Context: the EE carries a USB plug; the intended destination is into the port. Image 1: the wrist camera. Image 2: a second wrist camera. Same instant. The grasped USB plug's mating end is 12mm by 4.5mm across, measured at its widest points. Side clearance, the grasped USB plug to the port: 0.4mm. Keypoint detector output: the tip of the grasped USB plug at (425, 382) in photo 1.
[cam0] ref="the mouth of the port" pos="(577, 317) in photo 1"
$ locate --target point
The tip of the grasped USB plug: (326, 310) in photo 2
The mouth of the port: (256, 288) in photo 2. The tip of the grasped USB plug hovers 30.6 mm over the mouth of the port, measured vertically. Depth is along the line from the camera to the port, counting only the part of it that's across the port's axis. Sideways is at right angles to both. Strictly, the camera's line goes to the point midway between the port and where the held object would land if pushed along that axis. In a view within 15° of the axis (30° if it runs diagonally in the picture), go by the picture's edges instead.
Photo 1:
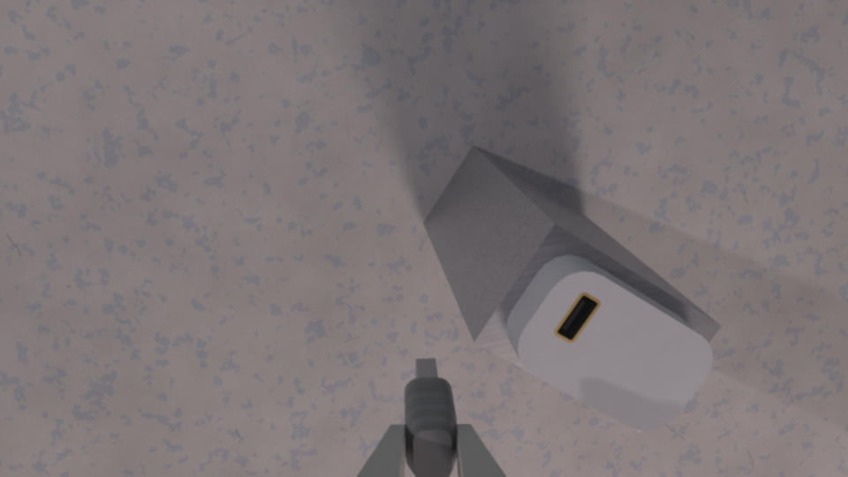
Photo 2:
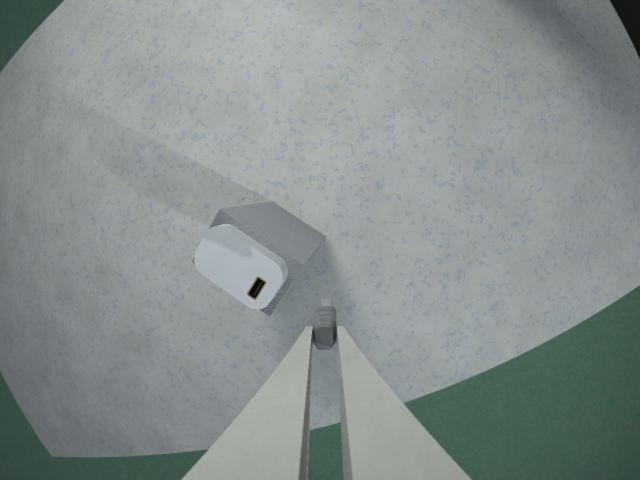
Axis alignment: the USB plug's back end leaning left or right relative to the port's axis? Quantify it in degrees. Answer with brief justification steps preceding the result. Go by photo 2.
Leading end at (326, 310)
30 mm back along its center line: (324, 338)
If it were straight, that would be at (317, 335)
The difference has a component of 6.0 px right
At about 2.49 px/mm, that's 6.0 / 2.49 = 2.4 mm
Its back end leans asin(2.4 / 30) = 5° that way, so its leading end points left
So: right, 5°
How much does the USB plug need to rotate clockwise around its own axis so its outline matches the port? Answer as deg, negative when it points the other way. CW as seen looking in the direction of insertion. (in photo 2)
33
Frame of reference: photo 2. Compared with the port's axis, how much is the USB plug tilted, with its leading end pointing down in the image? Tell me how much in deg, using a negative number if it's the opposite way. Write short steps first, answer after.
Leading end at (326, 310)
30 mm back along its center line: (324, 338)
If it were straight, that would be at (317, 335)
The difference has a component of 3.1 px down in the image
At about 2.25 px/mm, that's 3.1 / 2.25 = 1.4 mm
Its back end leans asin(1.4 / 30) = 3° that way, so its leading end points up in the image
So: -3
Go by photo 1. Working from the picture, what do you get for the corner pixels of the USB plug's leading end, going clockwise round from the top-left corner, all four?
(415, 358), (435, 357), (436, 406), (416, 407)
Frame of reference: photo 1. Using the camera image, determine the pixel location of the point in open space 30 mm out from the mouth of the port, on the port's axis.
(618, 369)
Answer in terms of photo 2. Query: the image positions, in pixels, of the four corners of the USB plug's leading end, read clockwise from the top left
(321, 298), (331, 298), (331, 321), (322, 321)
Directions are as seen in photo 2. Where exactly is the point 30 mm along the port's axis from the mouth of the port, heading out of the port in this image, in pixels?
(238, 304)
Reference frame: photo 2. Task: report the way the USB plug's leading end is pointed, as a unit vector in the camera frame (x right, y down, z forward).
[0.05, -0.19, 0.98]
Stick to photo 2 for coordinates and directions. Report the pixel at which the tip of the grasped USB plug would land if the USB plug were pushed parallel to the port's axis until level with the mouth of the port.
(332, 291)
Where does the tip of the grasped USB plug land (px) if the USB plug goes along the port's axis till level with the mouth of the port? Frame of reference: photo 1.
(411, 326)
